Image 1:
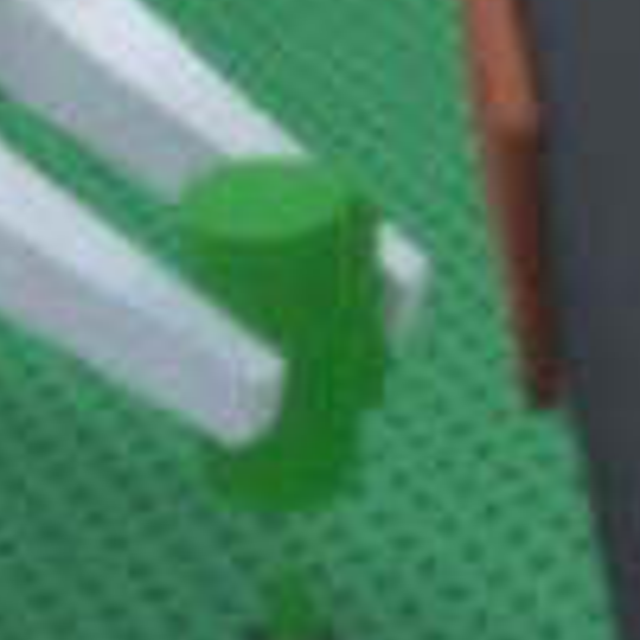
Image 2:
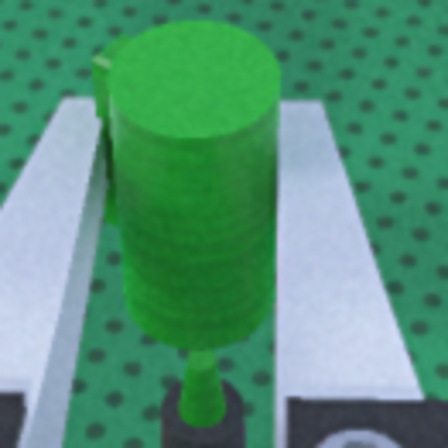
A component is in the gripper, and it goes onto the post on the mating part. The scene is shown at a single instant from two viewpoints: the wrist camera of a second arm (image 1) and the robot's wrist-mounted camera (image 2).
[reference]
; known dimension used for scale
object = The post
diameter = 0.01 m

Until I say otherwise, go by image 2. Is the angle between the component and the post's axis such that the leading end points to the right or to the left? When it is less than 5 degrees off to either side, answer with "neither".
neither
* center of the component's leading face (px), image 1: (281, 472)
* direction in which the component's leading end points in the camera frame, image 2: [0.00, 0.69, 0.73]
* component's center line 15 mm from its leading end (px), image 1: (272, 330)
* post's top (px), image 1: (288, 567)
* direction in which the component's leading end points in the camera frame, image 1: [0.04, 0.90, 0.43]
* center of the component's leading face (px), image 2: (199, 292)
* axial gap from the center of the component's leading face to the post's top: 10.5 mm
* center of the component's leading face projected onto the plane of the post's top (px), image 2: (201, 358)
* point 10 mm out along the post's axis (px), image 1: (282, 476)
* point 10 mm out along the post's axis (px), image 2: (199, 296)
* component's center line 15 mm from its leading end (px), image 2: (197, 186)

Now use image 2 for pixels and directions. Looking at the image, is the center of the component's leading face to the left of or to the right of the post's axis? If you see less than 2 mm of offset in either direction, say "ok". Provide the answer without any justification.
ok
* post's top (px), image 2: (201, 358)

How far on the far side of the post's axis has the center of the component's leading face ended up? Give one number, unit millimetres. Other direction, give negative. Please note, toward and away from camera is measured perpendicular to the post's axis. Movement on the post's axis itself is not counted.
0.0
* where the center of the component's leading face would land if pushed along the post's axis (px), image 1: (288, 567)
